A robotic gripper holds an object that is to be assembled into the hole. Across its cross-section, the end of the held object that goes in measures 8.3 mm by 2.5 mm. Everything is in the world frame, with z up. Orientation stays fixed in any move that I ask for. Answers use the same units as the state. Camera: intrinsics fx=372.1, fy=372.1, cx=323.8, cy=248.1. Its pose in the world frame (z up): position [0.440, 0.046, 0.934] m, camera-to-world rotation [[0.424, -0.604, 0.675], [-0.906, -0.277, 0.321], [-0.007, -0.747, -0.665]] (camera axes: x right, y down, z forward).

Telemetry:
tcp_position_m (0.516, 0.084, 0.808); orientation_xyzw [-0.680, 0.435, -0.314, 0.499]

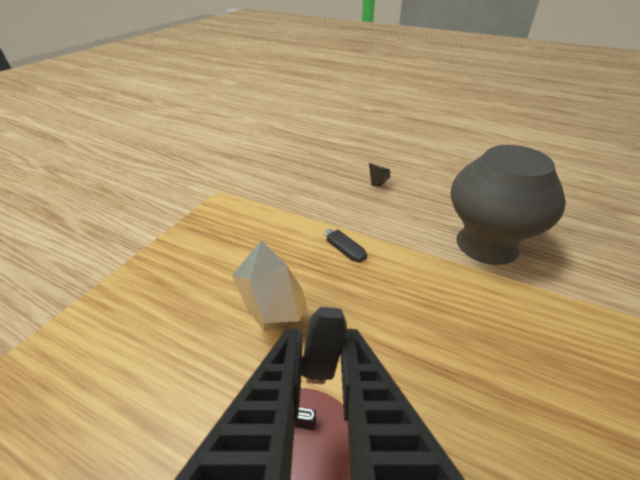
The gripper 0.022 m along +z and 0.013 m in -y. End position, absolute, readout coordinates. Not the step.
(0.516, 0.071, 0.830)
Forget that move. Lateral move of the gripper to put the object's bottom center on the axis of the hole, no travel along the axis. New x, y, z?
(0.516, 0.092, 0.808)
